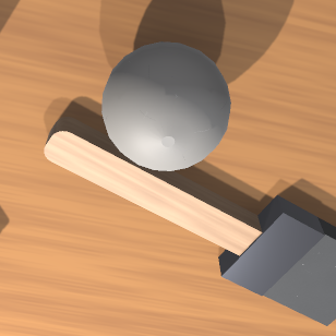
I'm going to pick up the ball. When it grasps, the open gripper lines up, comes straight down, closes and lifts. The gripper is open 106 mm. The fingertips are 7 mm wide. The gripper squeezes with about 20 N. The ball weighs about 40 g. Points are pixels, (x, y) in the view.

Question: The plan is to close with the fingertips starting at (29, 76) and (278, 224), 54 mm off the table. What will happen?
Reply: The fingers miss it, and close on air.
